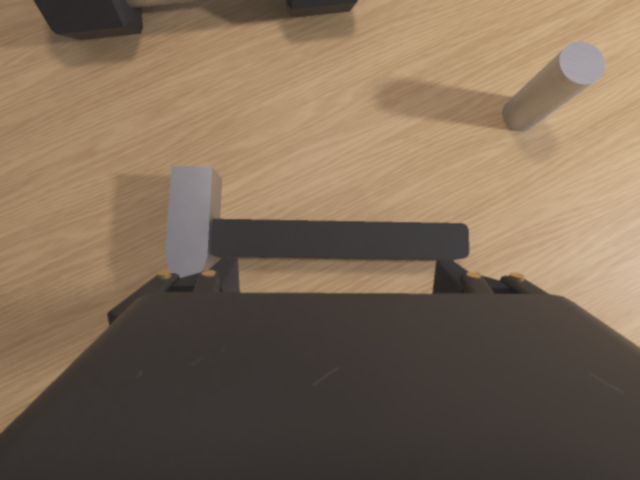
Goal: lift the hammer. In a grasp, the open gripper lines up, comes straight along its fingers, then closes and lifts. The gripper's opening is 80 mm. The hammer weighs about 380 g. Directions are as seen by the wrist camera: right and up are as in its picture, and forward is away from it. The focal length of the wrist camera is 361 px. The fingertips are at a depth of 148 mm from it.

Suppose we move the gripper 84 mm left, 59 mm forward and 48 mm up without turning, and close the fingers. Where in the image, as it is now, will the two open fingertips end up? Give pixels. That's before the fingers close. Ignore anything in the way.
[116, 184] and [256, 186]

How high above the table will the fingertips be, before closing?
31 mm

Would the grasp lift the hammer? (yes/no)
no
